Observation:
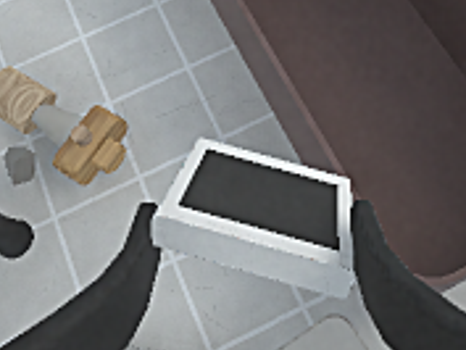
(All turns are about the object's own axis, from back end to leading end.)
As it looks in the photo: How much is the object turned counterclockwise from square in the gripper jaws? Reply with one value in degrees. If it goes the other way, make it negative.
-15
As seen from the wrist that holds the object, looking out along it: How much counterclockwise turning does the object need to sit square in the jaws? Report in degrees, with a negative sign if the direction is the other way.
15
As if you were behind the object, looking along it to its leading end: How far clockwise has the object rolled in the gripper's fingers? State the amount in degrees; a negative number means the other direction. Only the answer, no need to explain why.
15
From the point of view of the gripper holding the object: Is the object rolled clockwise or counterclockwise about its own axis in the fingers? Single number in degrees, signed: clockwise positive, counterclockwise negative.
15
